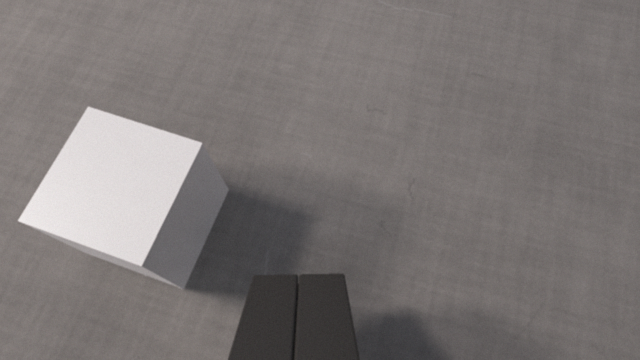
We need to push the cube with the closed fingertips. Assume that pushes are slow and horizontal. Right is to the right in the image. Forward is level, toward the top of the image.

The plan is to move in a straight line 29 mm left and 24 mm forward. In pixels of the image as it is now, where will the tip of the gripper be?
[174, 197]

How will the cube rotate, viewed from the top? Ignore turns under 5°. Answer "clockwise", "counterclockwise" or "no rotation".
counterclockwise

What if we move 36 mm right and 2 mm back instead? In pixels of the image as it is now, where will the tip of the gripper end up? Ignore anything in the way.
[479, 313]

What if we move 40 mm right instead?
[497, 304]

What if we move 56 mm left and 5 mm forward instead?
[38, 281]

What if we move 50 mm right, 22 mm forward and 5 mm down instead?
[518, 210]
